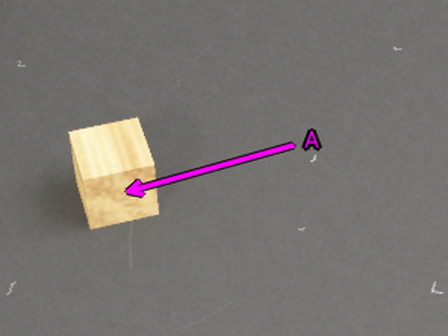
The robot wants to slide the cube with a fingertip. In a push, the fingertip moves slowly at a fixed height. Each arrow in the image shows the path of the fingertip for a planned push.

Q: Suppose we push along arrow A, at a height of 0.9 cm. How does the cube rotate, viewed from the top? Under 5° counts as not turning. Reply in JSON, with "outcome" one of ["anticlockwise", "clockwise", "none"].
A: {"outcome": "clockwise"}
